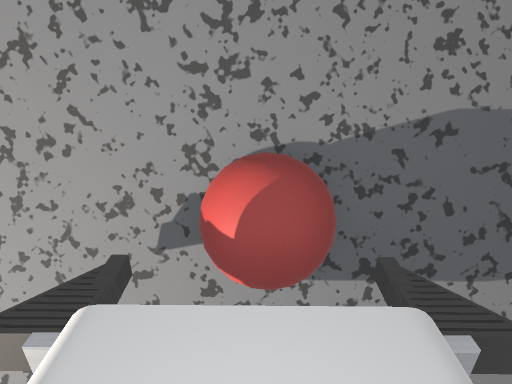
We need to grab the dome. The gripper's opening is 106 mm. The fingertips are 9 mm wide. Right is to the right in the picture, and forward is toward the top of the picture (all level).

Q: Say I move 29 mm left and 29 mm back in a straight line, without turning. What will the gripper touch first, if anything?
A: Nothing
